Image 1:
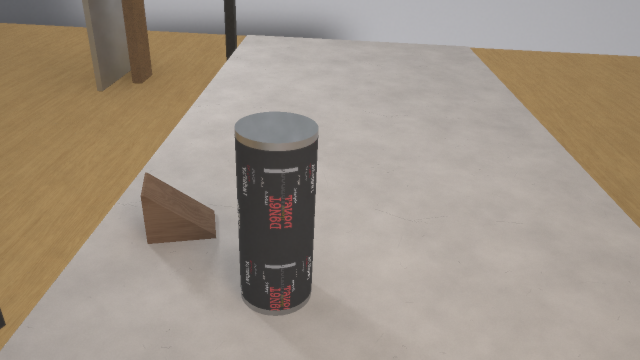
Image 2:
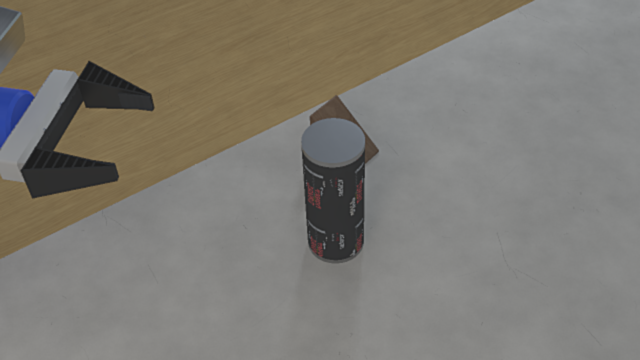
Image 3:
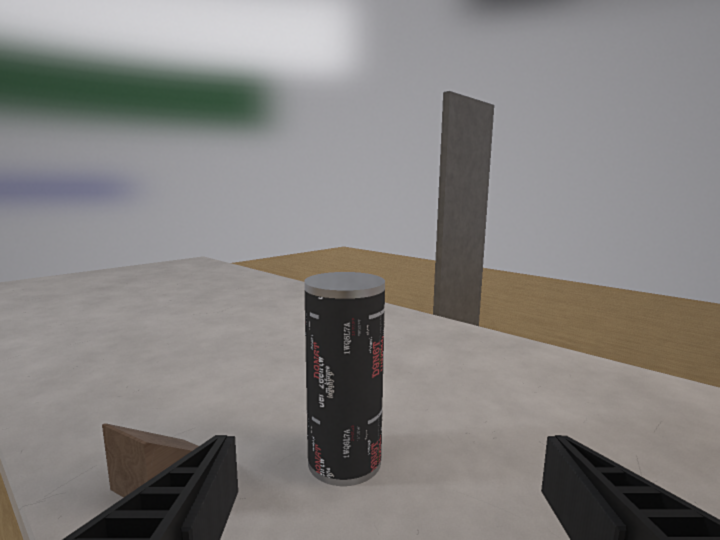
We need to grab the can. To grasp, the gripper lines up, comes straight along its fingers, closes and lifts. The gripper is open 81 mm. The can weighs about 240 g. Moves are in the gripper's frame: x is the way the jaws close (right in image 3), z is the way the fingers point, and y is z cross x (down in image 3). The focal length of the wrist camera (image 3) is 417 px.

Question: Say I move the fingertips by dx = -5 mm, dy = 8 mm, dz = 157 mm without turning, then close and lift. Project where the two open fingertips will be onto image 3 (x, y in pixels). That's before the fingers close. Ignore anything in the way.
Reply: [298, 311] and [425, 312]

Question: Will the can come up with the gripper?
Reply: No
